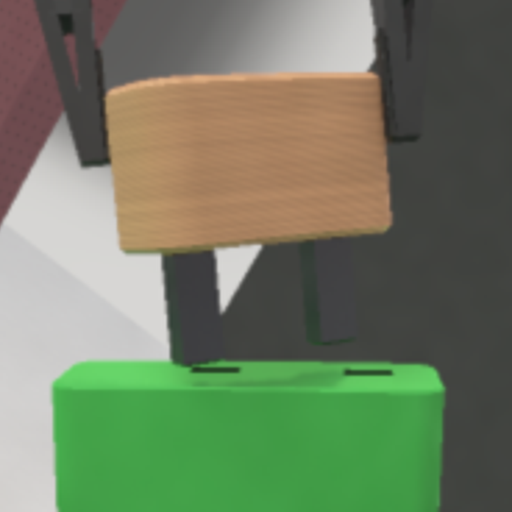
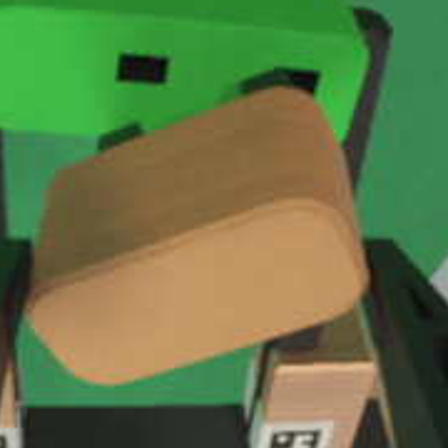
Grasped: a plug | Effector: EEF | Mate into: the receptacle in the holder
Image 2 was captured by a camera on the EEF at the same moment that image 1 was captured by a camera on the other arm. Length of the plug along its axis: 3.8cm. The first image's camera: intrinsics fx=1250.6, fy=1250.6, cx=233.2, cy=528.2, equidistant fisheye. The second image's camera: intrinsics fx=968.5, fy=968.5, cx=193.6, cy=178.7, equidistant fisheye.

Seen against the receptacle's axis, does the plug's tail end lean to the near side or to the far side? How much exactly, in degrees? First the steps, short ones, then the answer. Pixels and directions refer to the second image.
If it were straight, the plug would be seen about 37° from end-on
It's seen about 34° from end-on
Its tail end leans 37 - 34 = 3° to the near side, so its leading end points to the far side
Final answer: 3° to the near side
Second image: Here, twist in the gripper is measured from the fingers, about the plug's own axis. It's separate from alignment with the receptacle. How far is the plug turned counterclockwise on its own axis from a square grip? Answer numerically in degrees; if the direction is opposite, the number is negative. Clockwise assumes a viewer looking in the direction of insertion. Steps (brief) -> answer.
Across its leading end, its midline runs from [105, 144] to [287, 74]
Square in the fingers, that would run from [94, 110] to [294, 110]
So it's rolled about 25° counterclockwise
Final answer: 25
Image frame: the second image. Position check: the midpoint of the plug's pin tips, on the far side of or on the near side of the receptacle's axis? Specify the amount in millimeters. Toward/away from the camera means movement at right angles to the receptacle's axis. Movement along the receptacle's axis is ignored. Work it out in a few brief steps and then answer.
The second image: leading end at [194, 110], receptacle at [219, 75]
The first image: leading end at [267, 352], receptacle at [291, 371]
Let g be the gap along the axis, d the offset away from the second image's camera, and s the offset to the right in the second image
s ≈ -4.3 mm
In the second image it looks 4.1 mm out along the axis: 0.57 g + 0.82 d + 0.02 s = 4.1
In the first image it looks 2.6 mm out along the axis: 0.98 g - 0.17 d + 0.05 s = 2.6
Solving: g = 3.4 mm, d = 2.8 mm
Final answer: 2.8 mm to the far side
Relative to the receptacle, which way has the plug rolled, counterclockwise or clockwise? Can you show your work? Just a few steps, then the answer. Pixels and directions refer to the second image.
Across its leading end, its midline runs from [105, 144] to [287, 74]
Matched to the receptacle, that would run from [94, 97] to [292, 123]
So it's rolled about 34° counterclockwise
Final answer: counterclockwise
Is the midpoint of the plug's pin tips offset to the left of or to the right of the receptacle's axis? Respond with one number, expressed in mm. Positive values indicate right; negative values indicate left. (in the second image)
-4.3
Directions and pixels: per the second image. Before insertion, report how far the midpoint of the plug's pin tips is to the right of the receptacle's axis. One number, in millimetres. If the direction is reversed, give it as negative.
-4.3
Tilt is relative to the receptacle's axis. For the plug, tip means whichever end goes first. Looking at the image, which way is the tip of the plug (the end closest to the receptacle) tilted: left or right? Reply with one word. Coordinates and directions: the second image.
right
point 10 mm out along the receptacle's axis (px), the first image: [292, 302]
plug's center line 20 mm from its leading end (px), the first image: [255, 210]
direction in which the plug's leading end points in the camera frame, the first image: [0.09, 0.96, 0.27]
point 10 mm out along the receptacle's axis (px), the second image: [227, 117]
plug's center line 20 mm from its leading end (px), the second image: [194, 200]
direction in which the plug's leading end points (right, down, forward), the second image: [0.00, -0.62, 0.79]
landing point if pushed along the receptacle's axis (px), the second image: [192, 96]
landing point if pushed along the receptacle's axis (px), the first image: [267, 375]
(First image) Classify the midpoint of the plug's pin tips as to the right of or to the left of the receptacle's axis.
left
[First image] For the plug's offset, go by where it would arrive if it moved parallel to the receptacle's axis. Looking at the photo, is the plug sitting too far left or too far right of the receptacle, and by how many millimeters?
Too far left, 3.5 mm
